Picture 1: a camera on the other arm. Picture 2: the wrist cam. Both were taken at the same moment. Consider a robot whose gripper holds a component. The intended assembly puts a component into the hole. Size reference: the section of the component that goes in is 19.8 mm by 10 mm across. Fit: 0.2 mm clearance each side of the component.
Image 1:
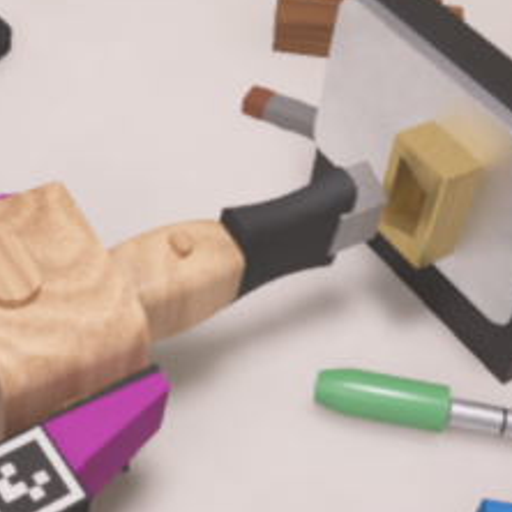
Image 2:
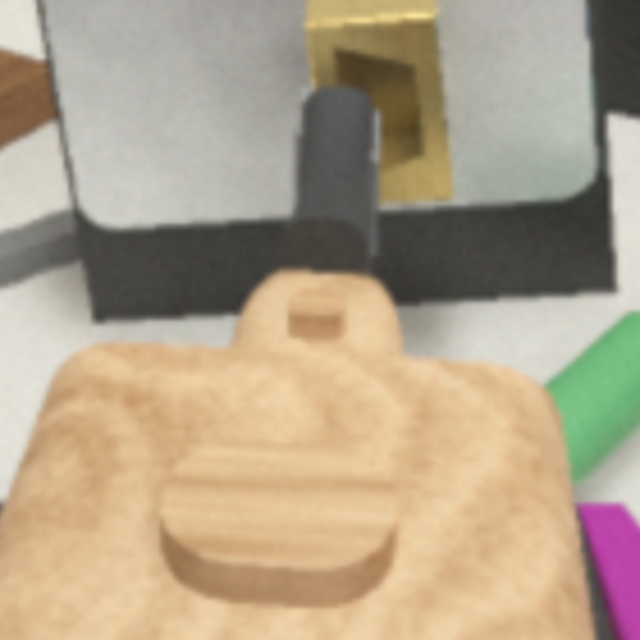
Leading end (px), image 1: (369, 204)
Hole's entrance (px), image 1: (405, 203)
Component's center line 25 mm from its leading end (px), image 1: (278, 239)
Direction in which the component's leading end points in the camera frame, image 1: [0.86, -0.33, 0.40]
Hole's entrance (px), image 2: (380, 114)
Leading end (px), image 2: (341, 153)
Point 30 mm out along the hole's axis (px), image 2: (378, 234)
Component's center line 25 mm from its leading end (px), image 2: (330, 264)
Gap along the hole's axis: 5.4 mm
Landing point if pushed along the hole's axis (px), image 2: (342, 134)
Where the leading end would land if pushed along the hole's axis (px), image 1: (388, 197)
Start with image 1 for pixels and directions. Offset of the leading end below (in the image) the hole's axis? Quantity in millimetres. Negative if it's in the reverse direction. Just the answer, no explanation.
-2.7
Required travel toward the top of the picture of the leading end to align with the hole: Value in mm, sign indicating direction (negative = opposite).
-2.7
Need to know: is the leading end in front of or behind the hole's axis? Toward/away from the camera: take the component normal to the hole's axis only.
Behind
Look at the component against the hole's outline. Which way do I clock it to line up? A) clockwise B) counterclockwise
B
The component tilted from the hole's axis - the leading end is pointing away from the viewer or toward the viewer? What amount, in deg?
Toward, 1°
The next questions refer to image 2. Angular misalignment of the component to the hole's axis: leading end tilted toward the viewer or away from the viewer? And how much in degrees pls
Toward, 1°
